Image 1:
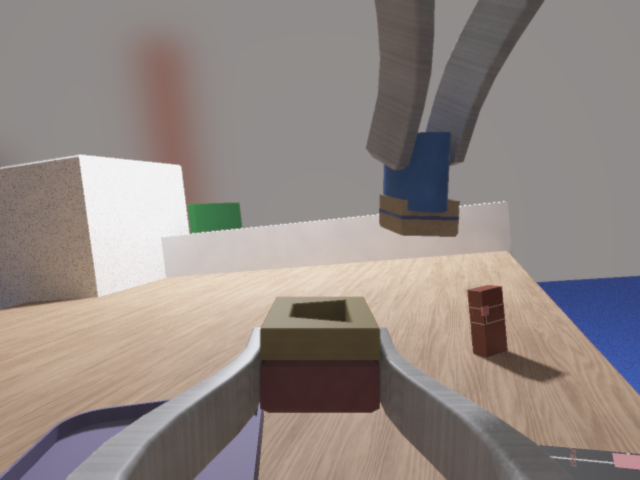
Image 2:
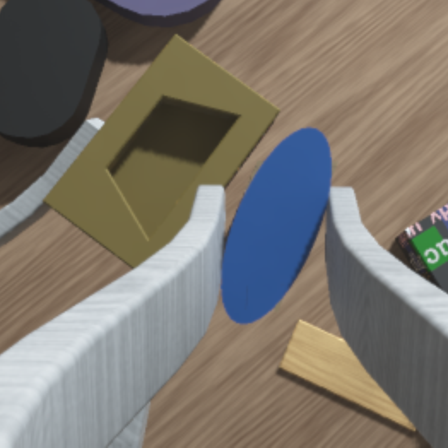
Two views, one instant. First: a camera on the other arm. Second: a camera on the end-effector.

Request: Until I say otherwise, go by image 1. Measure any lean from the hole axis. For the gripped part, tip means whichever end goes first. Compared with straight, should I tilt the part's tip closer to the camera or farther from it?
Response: Closer to the camera.
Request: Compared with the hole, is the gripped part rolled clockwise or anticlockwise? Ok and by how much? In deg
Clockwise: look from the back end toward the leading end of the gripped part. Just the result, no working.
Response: 13.0° anticlockwise
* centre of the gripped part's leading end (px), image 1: (411, 230)
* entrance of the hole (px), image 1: (319, 309)
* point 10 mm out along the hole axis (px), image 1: (319, 278)
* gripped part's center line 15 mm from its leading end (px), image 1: (413, 182)
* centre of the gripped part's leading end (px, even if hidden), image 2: (271, 219)
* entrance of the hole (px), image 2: (164, 153)
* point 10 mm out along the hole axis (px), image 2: (164, 147)
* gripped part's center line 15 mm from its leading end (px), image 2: (274, 221)
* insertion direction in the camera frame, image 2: [-0.12, 0.27, 0.95]
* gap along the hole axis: 25.4 mm
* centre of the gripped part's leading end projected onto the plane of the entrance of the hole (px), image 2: (261, 227)
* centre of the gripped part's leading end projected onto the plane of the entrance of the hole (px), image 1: (411, 310)
